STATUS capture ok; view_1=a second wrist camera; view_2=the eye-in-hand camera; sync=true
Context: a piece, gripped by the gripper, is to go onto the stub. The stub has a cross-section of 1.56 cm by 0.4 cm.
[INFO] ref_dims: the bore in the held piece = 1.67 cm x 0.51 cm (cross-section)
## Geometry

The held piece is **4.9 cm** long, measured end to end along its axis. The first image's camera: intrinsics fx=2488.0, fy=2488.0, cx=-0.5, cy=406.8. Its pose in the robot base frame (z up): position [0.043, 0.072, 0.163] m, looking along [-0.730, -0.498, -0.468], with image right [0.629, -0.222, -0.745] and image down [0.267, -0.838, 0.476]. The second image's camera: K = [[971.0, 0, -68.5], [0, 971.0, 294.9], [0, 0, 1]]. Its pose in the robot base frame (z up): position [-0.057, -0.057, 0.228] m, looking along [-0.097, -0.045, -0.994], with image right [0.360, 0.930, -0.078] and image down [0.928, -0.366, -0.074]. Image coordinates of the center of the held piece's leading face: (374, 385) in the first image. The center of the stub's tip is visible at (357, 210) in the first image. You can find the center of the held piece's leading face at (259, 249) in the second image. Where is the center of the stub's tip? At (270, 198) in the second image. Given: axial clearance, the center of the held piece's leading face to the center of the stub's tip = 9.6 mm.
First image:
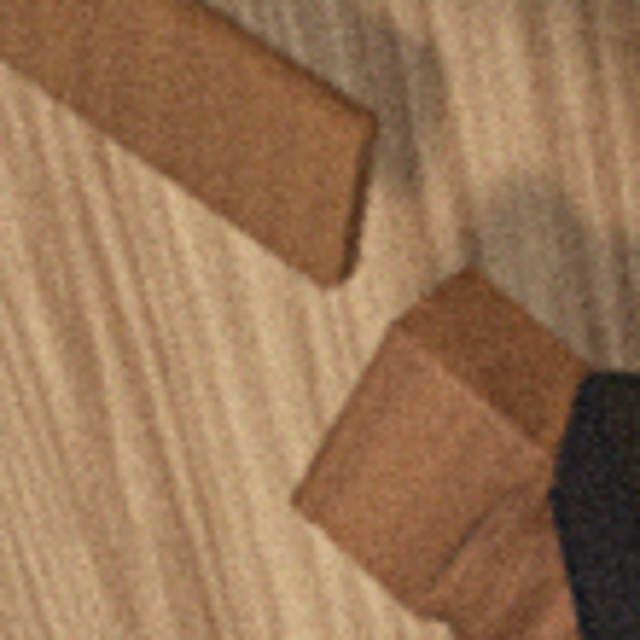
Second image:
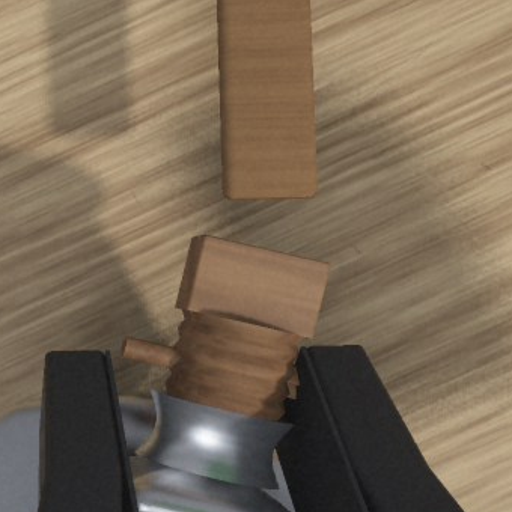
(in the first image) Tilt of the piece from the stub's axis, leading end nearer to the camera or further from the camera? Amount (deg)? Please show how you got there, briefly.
If it were straight, the piece would be seen about 66° from end-on
It's seen about 80° from end-on
Its back end leans 80 - 66 = 14° further from the camera, so its leading end points nearer to the camera
Final answer: nearer, 14°
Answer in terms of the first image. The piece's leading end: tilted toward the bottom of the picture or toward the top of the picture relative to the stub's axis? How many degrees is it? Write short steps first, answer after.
Leading end at (374, 385)
10 mm back along its center line: (491, 487)
If it were straight, that would be at (492, 471)
The difference has a component of 15.4 px toward the bottom of the picture
At about 15.8 px/mm, that's 15.4 / 15.8 = 1.0 mm
Its back end leans asin(1.0 / 10) = 6° that way, so its leading end points toward the top of the picture
Final answer: up, 6°
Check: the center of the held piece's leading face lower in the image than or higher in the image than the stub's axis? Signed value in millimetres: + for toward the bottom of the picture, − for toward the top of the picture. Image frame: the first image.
8.8
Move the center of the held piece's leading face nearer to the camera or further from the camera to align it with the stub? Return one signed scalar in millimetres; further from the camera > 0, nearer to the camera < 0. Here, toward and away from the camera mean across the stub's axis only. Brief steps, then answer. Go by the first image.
The first image: leading end at (374, 385), stub at (357, 210)
The second image: leading end at (259, 249), stub at (270, 198)
Let g be the gap along the axis, d the offset away from the first image's camera, and s the offset downward in the first image
s ≈ 8.8 mm
In the first image it looks 7.4 mm out along the axis: 0.89 g + 0.45 d - 0.01 s = 7.4
In the second image it looks -1.8 mm across the axis (right is positive): -0.9 d - 0.44 s = -1.8
Solving: g = 9.6 mm, d = -2.3 mm
Final answer: 2.3
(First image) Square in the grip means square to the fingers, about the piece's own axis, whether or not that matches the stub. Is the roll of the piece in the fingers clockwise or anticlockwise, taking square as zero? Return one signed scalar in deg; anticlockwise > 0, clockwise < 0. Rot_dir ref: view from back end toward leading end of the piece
1
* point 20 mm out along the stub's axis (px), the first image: (591, 369)
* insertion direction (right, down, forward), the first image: [-0.67, -0.55, 0.51]
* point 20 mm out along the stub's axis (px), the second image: (274, 316)
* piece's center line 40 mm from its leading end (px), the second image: (201, 490)
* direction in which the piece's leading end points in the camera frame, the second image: [0.23, -0.97, -0.03]
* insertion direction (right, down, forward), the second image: [-0.01, -1.00, 0.07]
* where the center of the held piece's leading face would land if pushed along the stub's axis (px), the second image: (257, 190)
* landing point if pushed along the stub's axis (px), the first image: (268, 308)
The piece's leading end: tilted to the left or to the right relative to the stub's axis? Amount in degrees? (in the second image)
right, 15°
